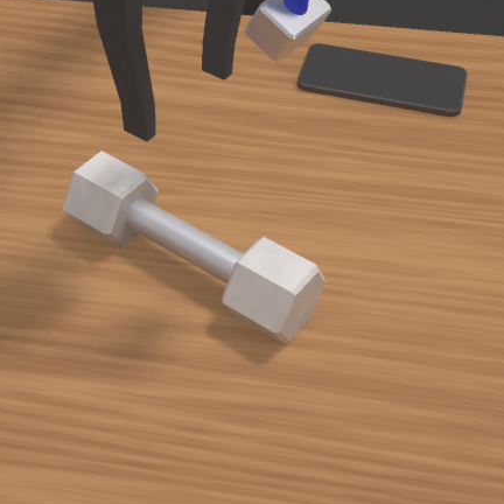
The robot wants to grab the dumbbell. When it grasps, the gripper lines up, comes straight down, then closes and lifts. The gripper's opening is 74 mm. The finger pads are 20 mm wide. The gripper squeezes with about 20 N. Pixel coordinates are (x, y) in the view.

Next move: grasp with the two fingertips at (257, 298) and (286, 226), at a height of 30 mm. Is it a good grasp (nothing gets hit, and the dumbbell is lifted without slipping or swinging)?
No.
